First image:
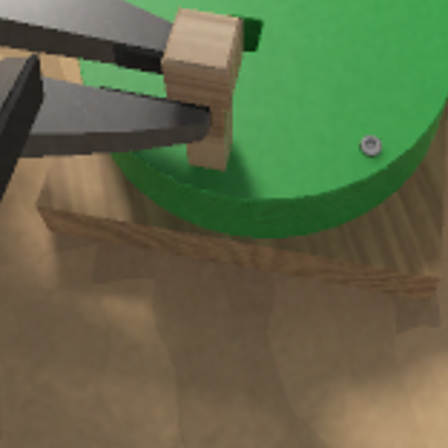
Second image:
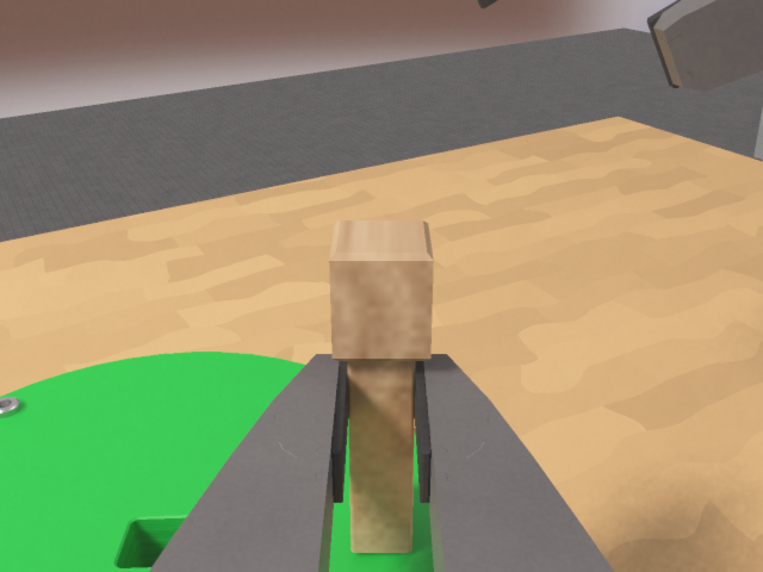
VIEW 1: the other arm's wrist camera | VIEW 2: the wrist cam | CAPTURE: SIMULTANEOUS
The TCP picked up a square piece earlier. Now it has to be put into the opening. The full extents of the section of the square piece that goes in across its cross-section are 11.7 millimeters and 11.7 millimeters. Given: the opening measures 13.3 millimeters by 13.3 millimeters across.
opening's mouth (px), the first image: (240, 33)
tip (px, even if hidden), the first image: (210, 150)
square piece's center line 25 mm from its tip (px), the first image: (208, 112)
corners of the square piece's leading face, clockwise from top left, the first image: (197, 131), (231, 138), (224, 170), (189, 163)
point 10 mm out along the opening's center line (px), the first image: (240, 15)
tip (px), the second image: (381, 533)
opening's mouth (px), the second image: (156, 540)
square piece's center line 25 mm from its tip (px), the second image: (381, 428)
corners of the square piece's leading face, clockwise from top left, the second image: (355, 514), (407, 514), (409, 552), (353, 552)
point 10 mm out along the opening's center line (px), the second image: (148, 501)
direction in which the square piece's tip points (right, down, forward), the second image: [0.00, 0.90, 0.43]
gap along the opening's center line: 0.4 mm
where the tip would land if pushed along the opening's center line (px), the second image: (381, 535)
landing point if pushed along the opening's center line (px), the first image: (211, 151)
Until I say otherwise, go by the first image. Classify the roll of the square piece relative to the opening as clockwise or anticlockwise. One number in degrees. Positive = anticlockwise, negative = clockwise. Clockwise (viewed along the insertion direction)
-0.9
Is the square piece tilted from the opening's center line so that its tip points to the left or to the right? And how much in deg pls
1.0 degrees left
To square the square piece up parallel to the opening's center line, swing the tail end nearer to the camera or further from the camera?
further
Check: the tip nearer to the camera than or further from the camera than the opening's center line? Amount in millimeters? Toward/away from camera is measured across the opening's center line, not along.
43.0 mm nearer
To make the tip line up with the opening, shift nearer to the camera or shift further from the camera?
further
